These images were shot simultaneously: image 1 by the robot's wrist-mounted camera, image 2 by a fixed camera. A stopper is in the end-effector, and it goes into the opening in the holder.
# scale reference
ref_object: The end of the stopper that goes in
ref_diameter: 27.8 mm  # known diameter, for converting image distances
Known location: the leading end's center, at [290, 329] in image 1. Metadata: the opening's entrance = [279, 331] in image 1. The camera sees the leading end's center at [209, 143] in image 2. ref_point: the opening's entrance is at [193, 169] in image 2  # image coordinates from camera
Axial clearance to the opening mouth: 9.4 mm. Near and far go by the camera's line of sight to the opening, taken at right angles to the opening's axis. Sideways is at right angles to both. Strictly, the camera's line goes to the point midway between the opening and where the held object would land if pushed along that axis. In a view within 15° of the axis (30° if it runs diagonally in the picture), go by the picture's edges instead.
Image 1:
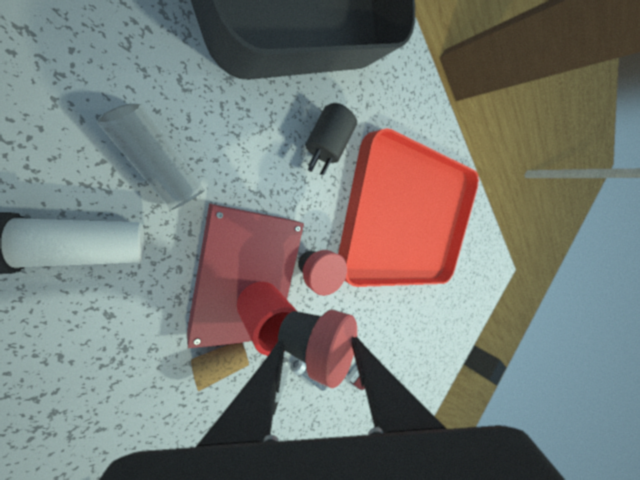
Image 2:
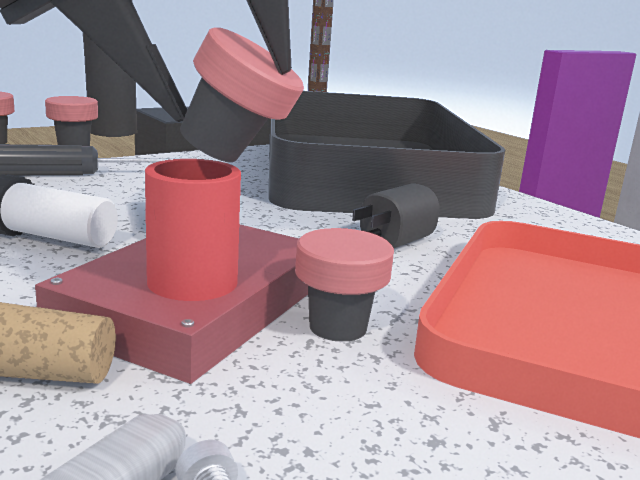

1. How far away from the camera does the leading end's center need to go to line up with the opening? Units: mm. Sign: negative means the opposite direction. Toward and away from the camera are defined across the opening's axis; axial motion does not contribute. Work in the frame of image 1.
3
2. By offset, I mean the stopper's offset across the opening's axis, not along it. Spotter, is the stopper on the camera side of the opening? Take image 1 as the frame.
Yes
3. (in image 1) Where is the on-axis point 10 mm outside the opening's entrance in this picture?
[285, 340]
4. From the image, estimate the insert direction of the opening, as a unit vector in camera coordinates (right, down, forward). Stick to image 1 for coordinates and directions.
[-0.51, -0.22, 0.83]
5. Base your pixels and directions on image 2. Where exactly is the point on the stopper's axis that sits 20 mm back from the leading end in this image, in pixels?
[235, 98]
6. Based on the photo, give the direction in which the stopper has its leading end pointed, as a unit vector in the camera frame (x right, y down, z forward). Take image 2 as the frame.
[-0.53, 0.76, 0.36]
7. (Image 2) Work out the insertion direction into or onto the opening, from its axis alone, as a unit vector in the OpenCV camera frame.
[-0.07, 0.94, 0.35]
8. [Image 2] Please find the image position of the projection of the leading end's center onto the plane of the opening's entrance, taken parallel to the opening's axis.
[208, 167]
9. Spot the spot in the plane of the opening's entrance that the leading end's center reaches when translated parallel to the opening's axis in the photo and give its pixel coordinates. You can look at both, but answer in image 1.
[284, 322]
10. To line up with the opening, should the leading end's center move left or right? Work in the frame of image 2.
Left
